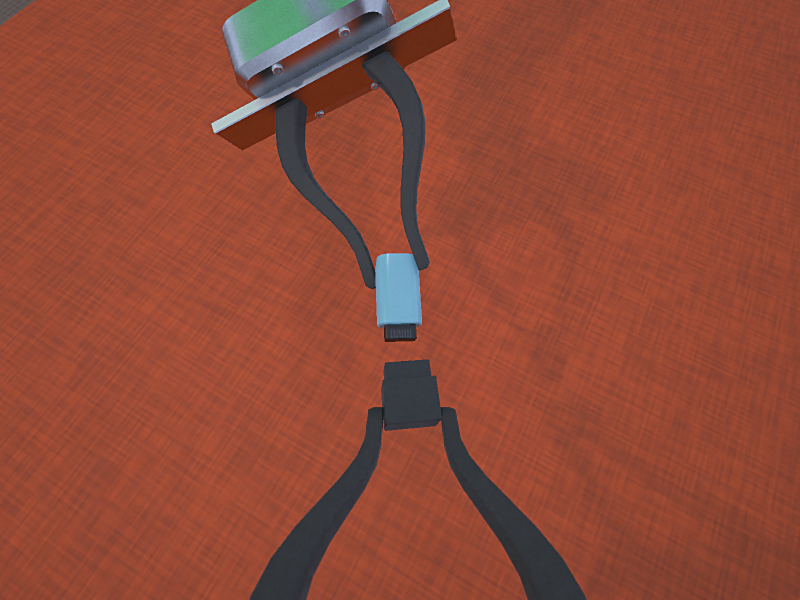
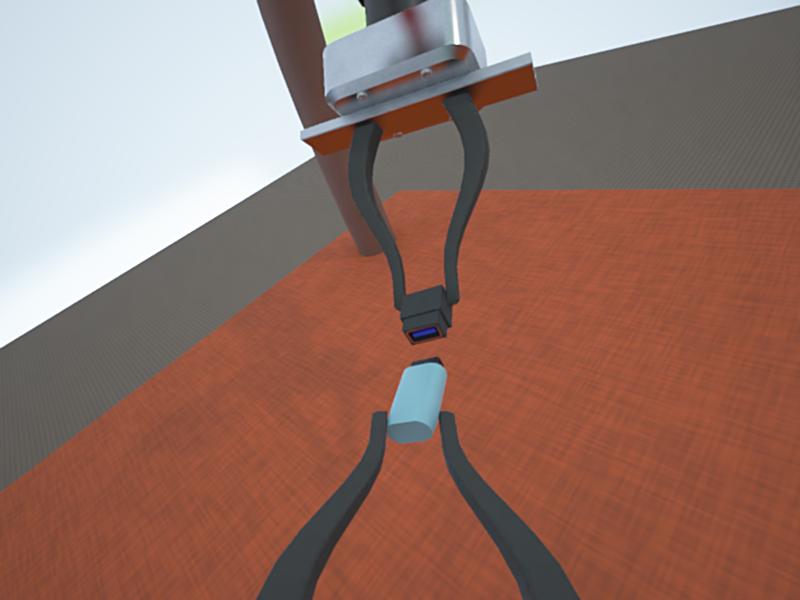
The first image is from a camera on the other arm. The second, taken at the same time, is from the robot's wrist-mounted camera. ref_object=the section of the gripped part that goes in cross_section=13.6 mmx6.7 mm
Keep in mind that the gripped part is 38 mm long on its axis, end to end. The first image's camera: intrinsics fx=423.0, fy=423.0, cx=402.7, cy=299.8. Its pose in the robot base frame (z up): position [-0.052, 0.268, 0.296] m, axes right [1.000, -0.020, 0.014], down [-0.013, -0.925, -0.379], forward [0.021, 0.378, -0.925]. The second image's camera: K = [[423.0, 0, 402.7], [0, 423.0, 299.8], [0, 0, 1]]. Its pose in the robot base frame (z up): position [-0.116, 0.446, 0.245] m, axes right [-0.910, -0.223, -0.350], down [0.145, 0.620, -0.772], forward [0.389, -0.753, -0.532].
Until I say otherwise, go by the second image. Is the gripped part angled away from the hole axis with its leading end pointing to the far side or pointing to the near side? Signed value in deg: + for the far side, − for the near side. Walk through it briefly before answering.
If it were straight, the gripped part would be seen about 50° from end-on
It's seen about 42° from end-on
Its tail end leans 50 - 42 = 8° to the near side, so its leading end points to the far side
=> 8
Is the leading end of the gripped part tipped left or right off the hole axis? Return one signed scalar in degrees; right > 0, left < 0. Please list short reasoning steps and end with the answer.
Leading end at (427, 364)
30 mm back along its center line: (413, 416)
If it were straight, that would be at (421, 424)
The difference has a component of 9.2 px left
At about 2.62 px/mm, that's 9.2 / 2.62 = 3.5 mm
Its tail end leans asin(3.5 / 30) = 7° that way, so its leading end points right
=> 7
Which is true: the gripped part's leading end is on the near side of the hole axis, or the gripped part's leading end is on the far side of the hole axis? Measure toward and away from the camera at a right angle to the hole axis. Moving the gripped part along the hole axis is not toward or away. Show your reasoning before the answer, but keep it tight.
The second image: leading end at (427, 364), hole at (424, 334)
The first image: leading end at (400, 340), hole at (405, 364)
Let g be the gap along the axis, d the offset away from the second image's camera, and s the offset to the right in the second image
s ≈ 3.1 mm
In the second image it looks 12.9 mm out along the axis: 0.72 g + 0.69 d - 0.01 s = 12.9
In the first image it looks 10.6 mm out along the axis: 0.95 g - 0.28 d - 0.11 s = 10.6
Solving: g = 13.0 mm, d = 5.1 mm
=> far side
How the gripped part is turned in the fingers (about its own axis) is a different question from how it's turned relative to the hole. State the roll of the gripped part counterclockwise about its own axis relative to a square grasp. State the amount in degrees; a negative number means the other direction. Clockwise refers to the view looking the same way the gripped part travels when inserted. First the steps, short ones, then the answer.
Across its leading end, its midline runs from (414, 367) to (442, 361)
Square in the fingers, that would run from (412, 362) to (443, 366)
So it's rolled about 25° counterclockwise
=> 25
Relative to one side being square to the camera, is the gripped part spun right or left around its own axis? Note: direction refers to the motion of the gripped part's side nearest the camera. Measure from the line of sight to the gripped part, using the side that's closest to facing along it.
left
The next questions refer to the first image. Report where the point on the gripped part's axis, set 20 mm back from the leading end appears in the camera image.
(398, 295)
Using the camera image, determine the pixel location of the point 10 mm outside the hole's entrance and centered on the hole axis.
(403, 341)
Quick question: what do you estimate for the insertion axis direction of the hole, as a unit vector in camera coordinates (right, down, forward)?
[0.10, 0.89, -0.44]
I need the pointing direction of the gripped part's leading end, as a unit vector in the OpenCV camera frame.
[0.05, 0.96, -0.28]
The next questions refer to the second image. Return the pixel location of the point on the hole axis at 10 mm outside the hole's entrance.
(422, 350)
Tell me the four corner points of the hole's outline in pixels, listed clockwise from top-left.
(406, 332), (435, 325), (441, 336), (413, 342)
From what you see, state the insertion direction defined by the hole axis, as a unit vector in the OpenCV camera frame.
[0.12, -0.66, 0.74]
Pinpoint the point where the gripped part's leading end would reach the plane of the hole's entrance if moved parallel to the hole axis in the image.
(429, 342)
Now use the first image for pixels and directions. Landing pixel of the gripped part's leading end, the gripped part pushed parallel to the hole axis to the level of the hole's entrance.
(403, 369)
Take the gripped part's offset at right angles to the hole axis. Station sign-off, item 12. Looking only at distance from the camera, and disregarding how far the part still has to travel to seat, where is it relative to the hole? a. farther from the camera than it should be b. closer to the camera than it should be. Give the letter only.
a
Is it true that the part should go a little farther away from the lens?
No
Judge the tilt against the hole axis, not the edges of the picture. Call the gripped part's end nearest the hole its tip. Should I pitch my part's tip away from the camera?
No.
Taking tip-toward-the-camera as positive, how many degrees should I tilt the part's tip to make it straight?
10 degrees
